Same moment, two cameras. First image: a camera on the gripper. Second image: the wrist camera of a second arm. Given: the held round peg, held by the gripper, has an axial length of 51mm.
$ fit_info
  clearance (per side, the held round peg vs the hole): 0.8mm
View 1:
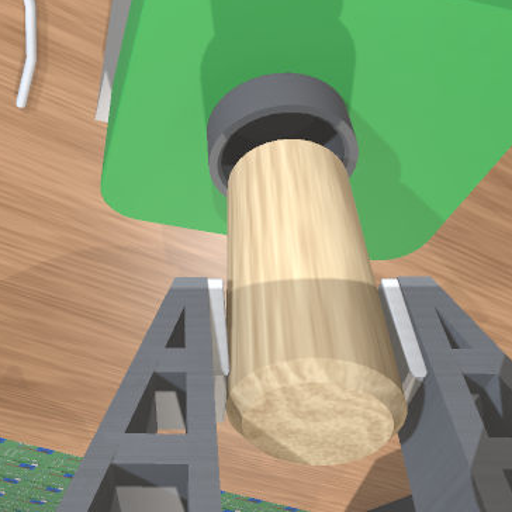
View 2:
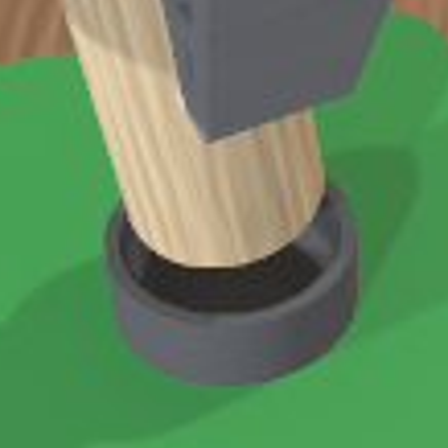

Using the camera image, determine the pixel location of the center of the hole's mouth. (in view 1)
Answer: (282, 162)
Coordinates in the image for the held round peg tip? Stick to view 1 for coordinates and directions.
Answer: (286, 182)
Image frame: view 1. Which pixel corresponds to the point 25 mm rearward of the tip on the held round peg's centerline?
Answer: (297, 275)
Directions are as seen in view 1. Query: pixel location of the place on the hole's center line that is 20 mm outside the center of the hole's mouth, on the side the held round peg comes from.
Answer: (296, 240)
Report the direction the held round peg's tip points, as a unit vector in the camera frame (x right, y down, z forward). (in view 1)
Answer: [0.12, -0.60, 0.79]
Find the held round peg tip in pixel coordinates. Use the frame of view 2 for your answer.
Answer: (227, 199)
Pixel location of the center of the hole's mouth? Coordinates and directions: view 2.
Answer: (229, 234)
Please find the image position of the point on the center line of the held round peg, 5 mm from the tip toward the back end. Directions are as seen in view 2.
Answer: (220, 171)
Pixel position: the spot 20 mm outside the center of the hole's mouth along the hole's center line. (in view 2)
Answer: (218, 102)
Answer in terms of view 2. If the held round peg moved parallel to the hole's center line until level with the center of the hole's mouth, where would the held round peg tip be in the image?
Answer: (230, 233)
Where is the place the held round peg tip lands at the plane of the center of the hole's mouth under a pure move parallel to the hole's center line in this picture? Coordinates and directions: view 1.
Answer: (282, 163)
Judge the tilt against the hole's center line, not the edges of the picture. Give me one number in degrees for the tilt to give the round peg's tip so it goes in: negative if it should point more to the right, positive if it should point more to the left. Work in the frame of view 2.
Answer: +6°
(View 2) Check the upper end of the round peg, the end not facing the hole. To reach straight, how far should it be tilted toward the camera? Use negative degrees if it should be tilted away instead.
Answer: -7°
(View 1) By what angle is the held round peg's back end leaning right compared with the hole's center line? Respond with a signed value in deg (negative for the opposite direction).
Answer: -2
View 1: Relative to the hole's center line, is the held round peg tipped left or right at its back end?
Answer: Left
